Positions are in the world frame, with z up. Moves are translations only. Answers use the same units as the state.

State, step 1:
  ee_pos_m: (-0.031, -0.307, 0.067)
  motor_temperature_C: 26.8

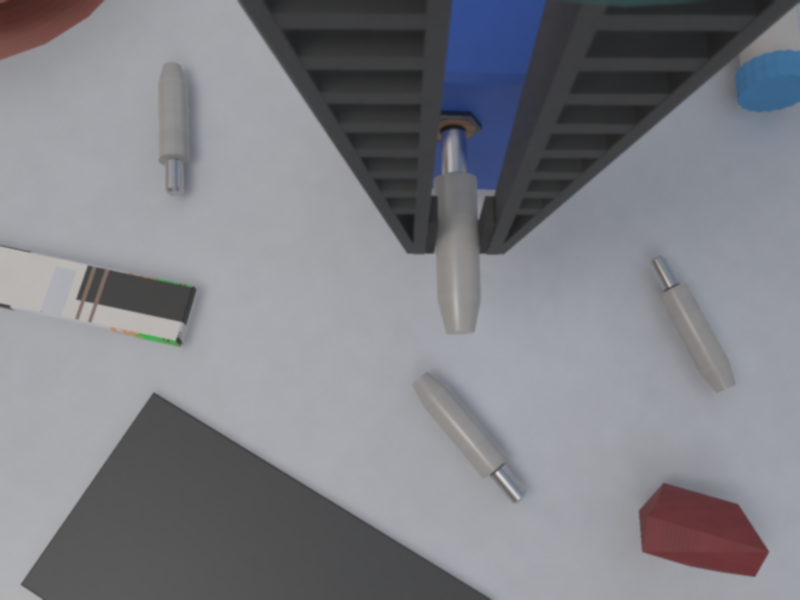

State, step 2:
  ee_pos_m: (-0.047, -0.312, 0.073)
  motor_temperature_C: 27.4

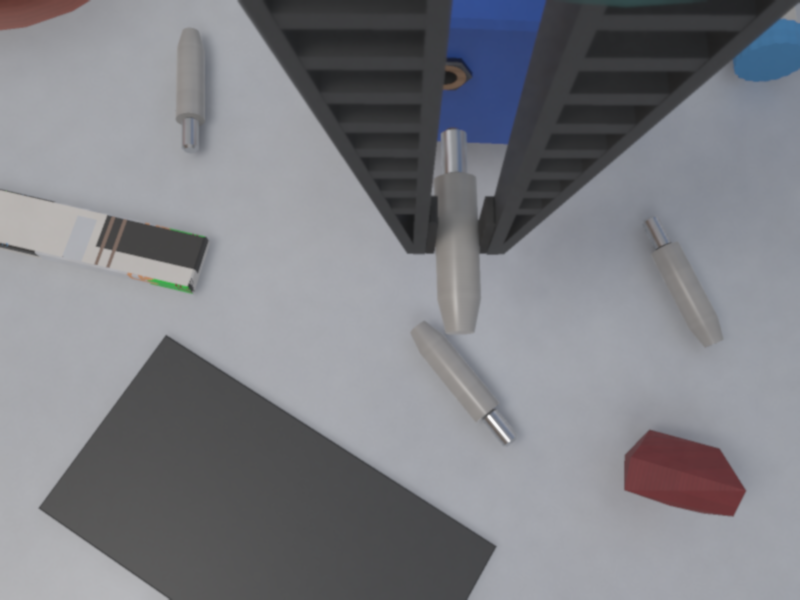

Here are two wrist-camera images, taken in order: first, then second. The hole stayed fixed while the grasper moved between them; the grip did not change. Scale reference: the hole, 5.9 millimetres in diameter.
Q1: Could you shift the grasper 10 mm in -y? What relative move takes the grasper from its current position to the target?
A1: (0.000, -0.010, 0.000)
